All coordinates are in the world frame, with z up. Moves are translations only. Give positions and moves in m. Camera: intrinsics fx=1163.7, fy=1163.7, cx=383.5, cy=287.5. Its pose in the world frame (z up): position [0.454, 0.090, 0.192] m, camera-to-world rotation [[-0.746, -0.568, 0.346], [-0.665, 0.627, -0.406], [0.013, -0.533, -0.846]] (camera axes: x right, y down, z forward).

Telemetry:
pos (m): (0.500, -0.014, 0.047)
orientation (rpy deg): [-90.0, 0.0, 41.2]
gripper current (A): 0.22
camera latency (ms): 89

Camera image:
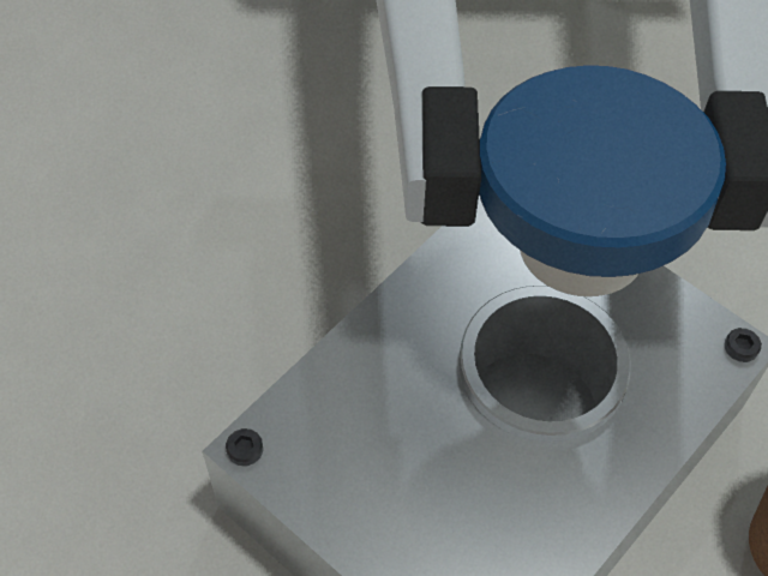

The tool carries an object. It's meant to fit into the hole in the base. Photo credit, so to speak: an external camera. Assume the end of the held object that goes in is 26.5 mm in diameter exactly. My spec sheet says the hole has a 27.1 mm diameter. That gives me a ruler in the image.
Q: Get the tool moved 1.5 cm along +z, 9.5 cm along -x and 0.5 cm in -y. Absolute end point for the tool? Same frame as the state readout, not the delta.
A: (0.405, -0.019, 0.062)
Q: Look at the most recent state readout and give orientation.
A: [-90.0, 0.0, 41.2]
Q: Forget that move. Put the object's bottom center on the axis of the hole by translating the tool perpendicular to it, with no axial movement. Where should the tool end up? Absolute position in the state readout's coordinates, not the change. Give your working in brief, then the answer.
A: Now at (0.500, -0.014, 0.047)
Move by (-0.001, 0.005, 0.000)
x: 0.500 - 0.001 = 0.499
y: -0.014 + 0.005 = -0.009
z: 0.047 + 0.000 = 0.047
Final answer: (0.499, -0.009, 0.047)
